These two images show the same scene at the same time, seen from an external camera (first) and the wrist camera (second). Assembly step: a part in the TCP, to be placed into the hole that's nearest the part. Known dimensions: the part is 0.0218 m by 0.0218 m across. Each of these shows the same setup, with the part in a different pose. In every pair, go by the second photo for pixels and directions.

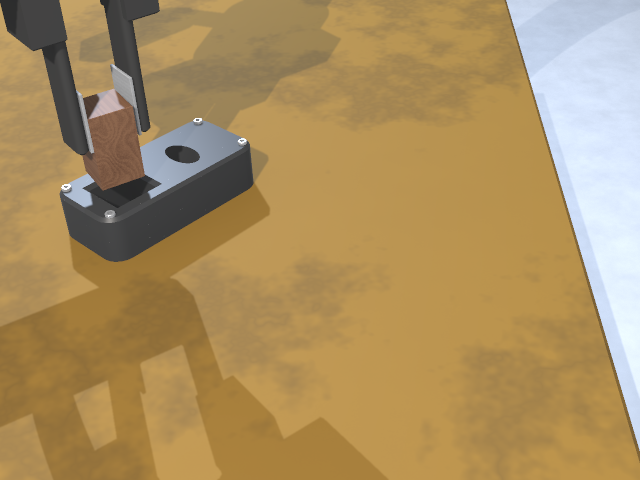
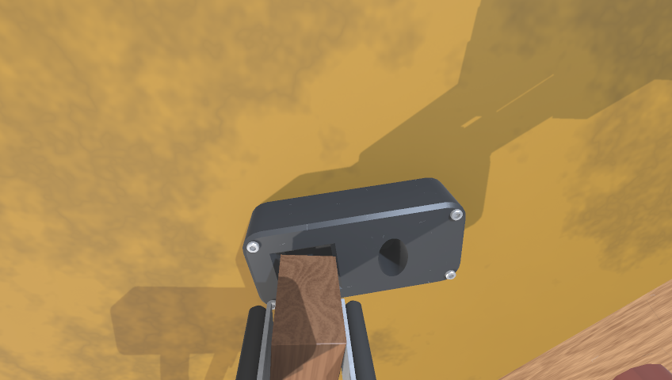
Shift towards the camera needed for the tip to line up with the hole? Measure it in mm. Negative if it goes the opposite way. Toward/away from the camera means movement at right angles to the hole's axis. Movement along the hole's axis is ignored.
-4
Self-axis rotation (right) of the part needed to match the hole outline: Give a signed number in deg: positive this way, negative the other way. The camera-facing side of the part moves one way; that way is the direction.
-14.4
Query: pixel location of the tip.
[306, 275]
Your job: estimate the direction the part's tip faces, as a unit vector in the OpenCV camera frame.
[-0.11, -0.49, 0.87]

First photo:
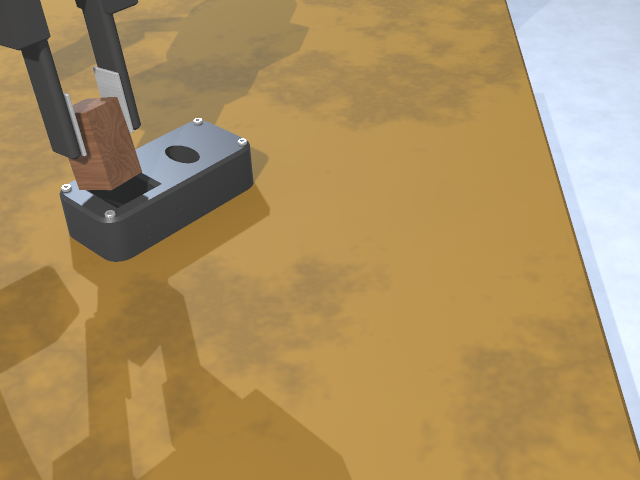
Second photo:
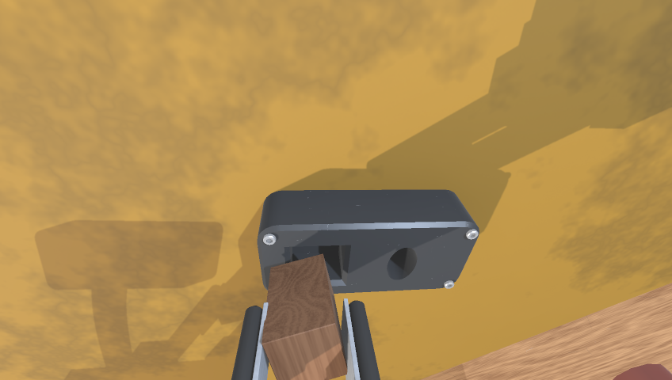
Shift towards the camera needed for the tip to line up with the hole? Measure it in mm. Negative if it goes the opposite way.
1
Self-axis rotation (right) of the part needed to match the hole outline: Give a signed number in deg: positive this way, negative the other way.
13.4
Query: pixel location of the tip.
[303, 281]
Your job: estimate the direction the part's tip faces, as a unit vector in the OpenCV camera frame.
[-0.16, -0.34, 0.93]

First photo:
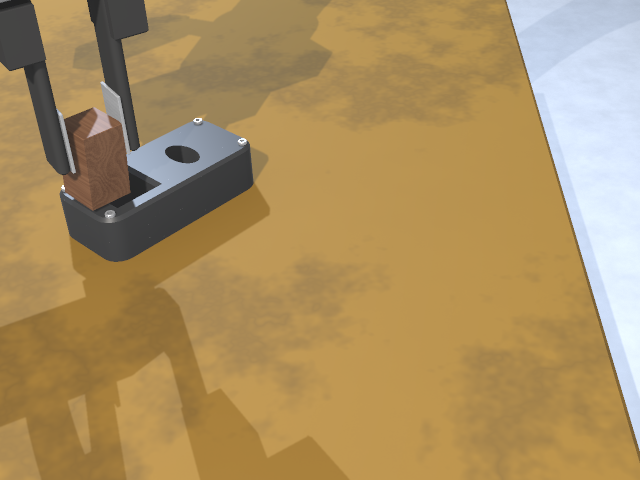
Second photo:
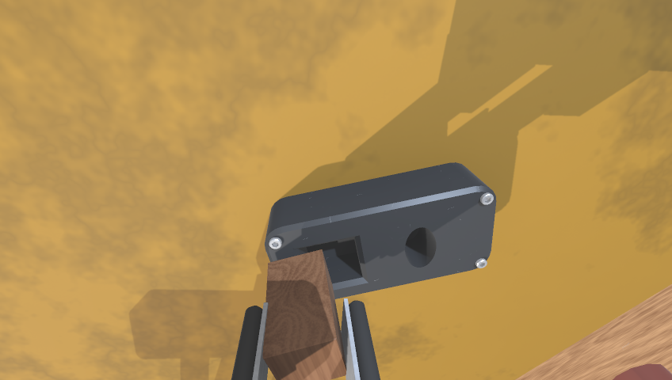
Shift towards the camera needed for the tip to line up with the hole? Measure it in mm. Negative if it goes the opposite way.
1
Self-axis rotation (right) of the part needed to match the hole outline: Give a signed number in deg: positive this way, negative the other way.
0.3
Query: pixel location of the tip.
[301, 273]
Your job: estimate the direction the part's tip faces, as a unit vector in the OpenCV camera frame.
[-0.17, -0.52, 0.84]

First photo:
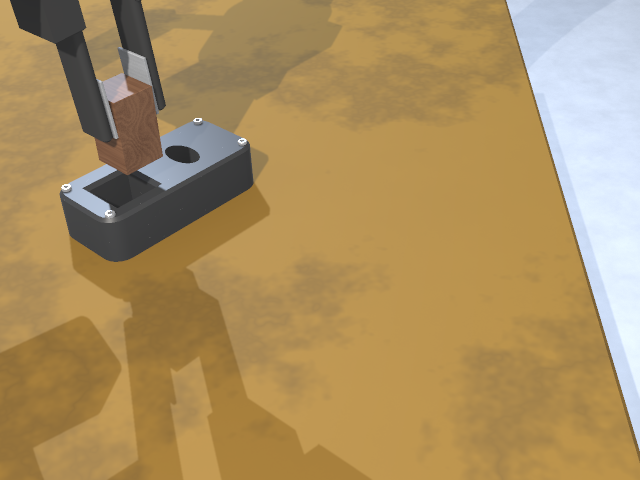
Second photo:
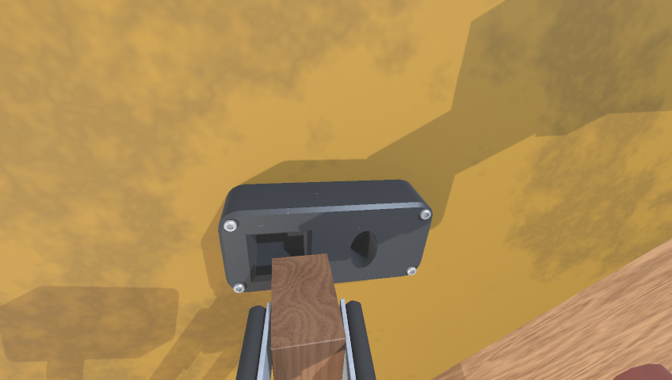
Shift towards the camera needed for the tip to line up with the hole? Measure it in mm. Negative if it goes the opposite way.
1
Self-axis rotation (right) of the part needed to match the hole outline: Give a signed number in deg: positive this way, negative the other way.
0.7
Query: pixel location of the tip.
[300, 275]
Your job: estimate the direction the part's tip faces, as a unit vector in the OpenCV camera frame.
[-0.20, -0.48, 0.85]

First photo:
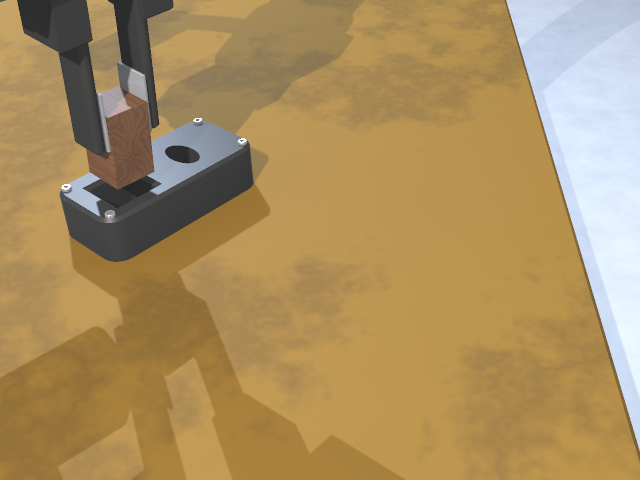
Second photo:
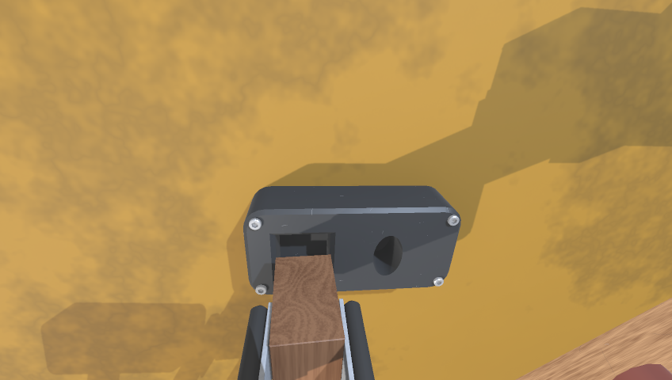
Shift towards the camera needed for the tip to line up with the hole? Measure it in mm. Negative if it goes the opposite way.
2
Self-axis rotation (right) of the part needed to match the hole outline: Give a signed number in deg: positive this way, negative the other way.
0.0
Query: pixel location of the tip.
[303, 276]
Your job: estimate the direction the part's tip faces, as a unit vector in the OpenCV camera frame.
[-0.15, -0.47, 0.87]
